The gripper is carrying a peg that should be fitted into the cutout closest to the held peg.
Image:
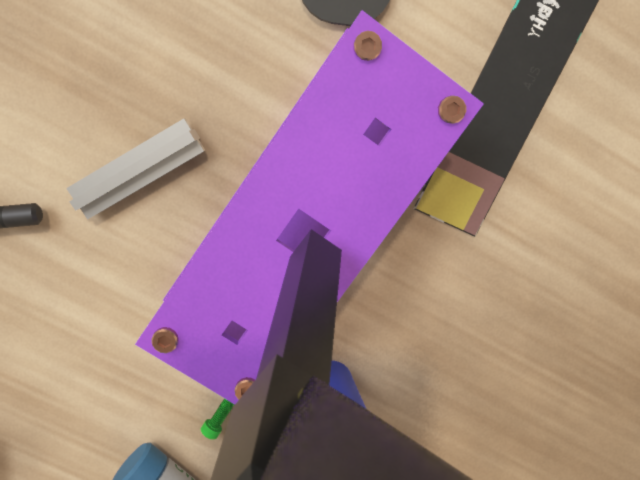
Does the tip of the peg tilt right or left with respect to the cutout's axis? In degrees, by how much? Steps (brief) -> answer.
Tip at (315, 253)
50 mm back along its center line: (289, 393)
If it were straight, that would be at (331, 339)
The difference has a component of 41.6 px left
At about 6.78 px/mm, that's 41.6 / 6.78 = 6.1 mm
Its rear end leans asin(6.1 / 50) = 7° that way, so its tip points right
=> 7° right
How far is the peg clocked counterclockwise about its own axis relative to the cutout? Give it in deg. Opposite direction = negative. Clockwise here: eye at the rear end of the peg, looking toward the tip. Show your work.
Across its tip, its midline runs from (300, 242) to (330, 263)
Matched to the cutout, that would run from (300, 242) to (330, 263)
So it's rolled about 0°
=> 0
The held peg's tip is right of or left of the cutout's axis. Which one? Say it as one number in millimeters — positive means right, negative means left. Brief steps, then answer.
Tip at (315, 253), cutout at (303, 235)
Gap along the axis ≈ 10.0 mm
Pushed straight in, it lands at (313, 242)
Its miss has a component of 10.2 px right
Scale that way ≈ 4.12 px/mm
Offset = 10.2 / 4.12 = 2.5 mm
=> 2.5
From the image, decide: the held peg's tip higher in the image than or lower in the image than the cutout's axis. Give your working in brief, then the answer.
Tip at (315, 253), cutout at (303, 235)
Gap along the axis ≈ 10.0 mm
Pushed straight in, it lands at (313, 242)
Its miss has a component of 7.3 px down in the image
Scale that way ≈ 4.01 px/mm
Offset = 7.3 / 4.01 = 1.8 mm
=> lower
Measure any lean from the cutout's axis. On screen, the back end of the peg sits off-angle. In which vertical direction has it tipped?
Down
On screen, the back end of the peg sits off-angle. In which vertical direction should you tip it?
Up
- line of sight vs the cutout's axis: 13°
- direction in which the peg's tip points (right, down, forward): [0.07, -0.40, 0.91]
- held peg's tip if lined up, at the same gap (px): (304, 245)
